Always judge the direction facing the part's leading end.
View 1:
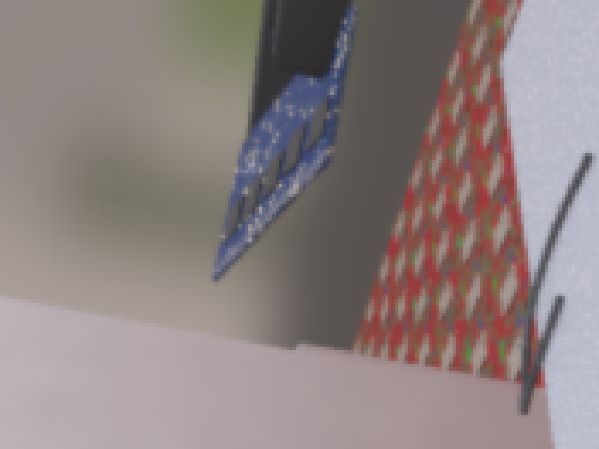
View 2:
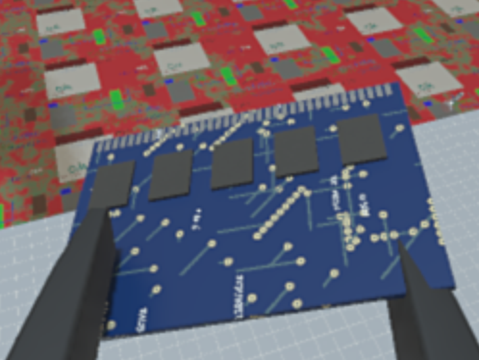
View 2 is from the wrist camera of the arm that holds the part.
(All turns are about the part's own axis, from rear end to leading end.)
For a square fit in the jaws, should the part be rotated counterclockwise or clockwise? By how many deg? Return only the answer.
16° counterclockwise
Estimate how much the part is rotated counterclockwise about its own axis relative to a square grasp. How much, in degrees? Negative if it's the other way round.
-16
